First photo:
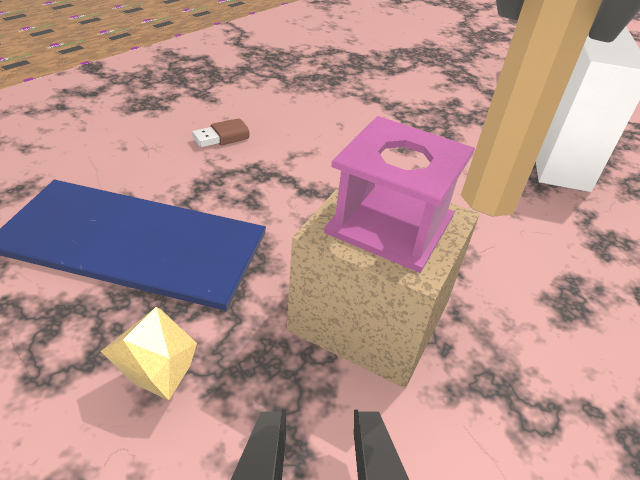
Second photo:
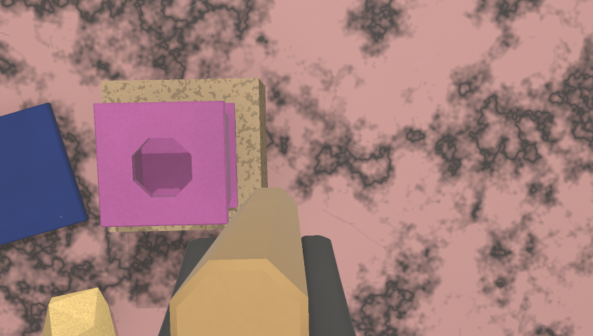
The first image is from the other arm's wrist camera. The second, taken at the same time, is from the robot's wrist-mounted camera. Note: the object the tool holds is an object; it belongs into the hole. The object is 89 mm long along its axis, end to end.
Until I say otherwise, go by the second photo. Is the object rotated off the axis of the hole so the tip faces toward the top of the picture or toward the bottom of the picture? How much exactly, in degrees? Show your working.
Tip at x=269, y=214
50 mm back along its center line: x=259, y=252
If it were straight, that would be at x=260, y=266
The difference has a component of 14.1 px toward the top of the picture
At about 5.38 px/mm, that's 14.1 / 5.38 = 2.6 mm
Its tail end leans asin(2.6 / 50) = 3° that way, so its tip points toward the bottom of the picture
So: 3 deg down
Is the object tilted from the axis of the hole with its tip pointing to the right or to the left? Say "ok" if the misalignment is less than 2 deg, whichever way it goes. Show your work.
Tip at x=269, y=214
50 mm back along its center line: x=259, y=252
If it were straight, that would be at x=260, y=266
The difference has a component of 0.5 px to the left
At about 5.51 px/mm, that's 0.5 / 5.51 = 0.1 mm
Its tail end leans asin(0.1 / 50) = 0° that way
So: ok
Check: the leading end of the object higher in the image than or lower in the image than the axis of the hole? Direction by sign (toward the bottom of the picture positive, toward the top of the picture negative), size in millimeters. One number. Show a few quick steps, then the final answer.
Tip at x=269, y=214, hole at x=162, y=167
Gap along the axis ≈ 2.6 mm
Pushed straight in, it lands at x=270, y=212
Its miss has a component of 45.1 px toward the bottom of the picture
Scale that way ≈ 3.54 px/mm
Offset = 45.1 / 3.54 = 12.7 mm
So: 12.7
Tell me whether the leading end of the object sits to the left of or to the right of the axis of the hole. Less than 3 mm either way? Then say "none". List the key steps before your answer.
Tip at x=269, y=214, hole at x=162, y=167
Gap along the axis ≈ 2.6 mm
Pushed straight in, it lands at x=270, y=212
Its miss has a component of 107.5 px to the right
Scale that way ≈ 3.58 px/mm
Offset = 107.5 / 3.58 = 30.0 mm
So: Right
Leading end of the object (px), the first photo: x=488, y=202
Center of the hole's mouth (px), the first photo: x=405, y=154
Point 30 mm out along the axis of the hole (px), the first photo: x=425, y=64
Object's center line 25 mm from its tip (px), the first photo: x=518, y=121
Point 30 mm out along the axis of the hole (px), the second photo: x=129, y=181
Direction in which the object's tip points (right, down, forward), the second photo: [-0.01, -0.05, 1.00]
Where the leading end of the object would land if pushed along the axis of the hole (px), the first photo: x=485, y=209
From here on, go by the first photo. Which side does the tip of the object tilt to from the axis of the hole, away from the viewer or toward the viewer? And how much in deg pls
3 deg toward
